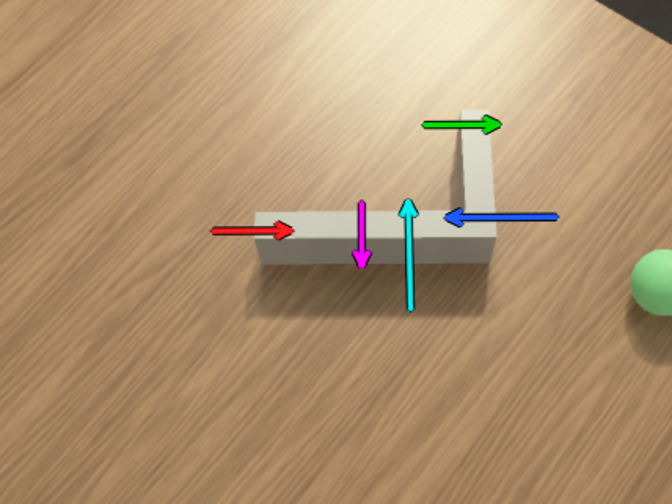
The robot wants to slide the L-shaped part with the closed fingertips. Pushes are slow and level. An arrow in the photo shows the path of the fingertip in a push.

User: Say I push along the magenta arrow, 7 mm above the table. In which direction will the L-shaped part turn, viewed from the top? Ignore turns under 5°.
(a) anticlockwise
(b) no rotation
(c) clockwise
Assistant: a
